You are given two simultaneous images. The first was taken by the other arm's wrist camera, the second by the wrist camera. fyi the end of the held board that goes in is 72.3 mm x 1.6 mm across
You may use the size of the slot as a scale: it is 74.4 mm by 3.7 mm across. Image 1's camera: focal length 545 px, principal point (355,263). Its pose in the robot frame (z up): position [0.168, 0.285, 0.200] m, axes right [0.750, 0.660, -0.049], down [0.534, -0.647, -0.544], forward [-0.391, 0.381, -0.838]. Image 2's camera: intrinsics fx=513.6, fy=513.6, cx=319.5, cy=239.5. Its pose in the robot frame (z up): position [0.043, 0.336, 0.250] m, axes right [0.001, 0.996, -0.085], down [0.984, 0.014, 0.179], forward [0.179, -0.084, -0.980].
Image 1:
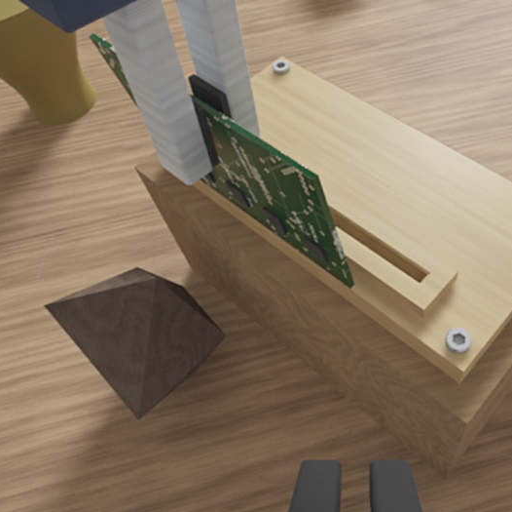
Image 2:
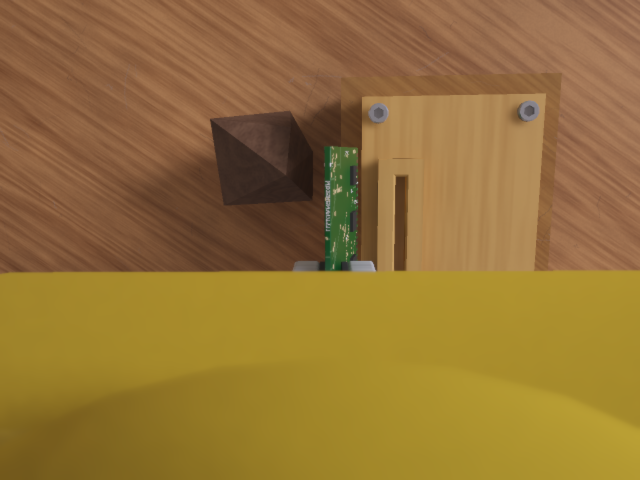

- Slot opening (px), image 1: (320,208)
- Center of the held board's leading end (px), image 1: (256,217)
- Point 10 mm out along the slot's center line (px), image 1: (316,185)
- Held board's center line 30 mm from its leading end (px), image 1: (218,149)
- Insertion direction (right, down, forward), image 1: [0.05, 0.54, 0.84]
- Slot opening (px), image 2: (399,285)
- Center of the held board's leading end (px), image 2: (355,256)
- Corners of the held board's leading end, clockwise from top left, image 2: (353,152), (358,152), (357,353), (352,353)
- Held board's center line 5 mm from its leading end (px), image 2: (353,259)
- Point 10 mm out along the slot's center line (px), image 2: (401,293)
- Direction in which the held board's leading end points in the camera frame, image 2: [0.21, -0.17, 0.96]
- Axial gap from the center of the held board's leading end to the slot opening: 2.3 mm
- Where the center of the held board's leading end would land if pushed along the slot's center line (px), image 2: (355,254)
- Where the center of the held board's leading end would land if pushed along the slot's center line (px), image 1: (258,222)
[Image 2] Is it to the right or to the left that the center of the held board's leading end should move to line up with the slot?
Right
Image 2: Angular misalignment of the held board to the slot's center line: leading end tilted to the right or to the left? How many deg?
Right, 7°
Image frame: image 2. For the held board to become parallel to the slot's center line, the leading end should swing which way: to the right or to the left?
Left
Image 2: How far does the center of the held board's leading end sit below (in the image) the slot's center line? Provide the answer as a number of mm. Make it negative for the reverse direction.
-10.4
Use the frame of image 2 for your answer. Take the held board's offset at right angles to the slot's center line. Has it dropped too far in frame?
No
